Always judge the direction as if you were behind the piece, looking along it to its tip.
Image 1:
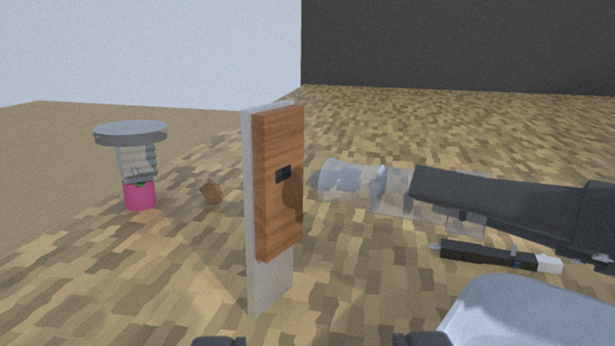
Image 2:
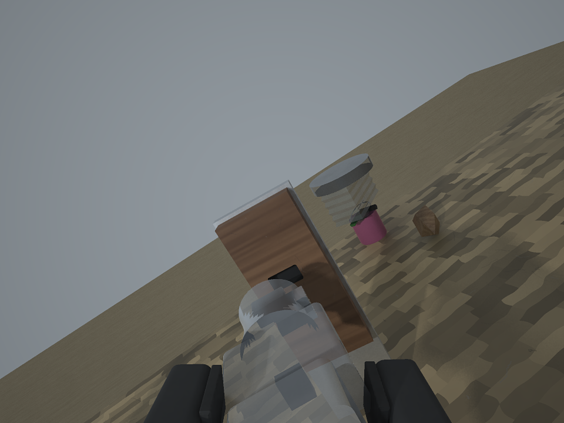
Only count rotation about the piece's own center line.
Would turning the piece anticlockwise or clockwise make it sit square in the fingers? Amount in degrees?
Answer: Clockwise, 26°

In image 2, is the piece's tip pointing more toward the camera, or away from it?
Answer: Away

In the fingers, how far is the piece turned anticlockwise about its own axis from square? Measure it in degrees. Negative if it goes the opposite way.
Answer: 26
